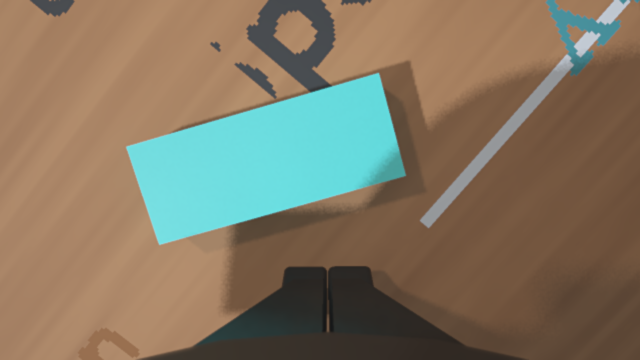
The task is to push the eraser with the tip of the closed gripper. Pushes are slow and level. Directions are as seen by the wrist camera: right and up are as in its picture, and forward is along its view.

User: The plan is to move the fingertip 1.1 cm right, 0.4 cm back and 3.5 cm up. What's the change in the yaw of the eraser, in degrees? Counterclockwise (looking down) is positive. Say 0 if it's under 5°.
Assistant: 31

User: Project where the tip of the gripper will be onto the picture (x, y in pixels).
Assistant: [378, 138]

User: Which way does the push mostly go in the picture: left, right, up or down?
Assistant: up

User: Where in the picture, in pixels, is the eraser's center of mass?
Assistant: [269, 159]
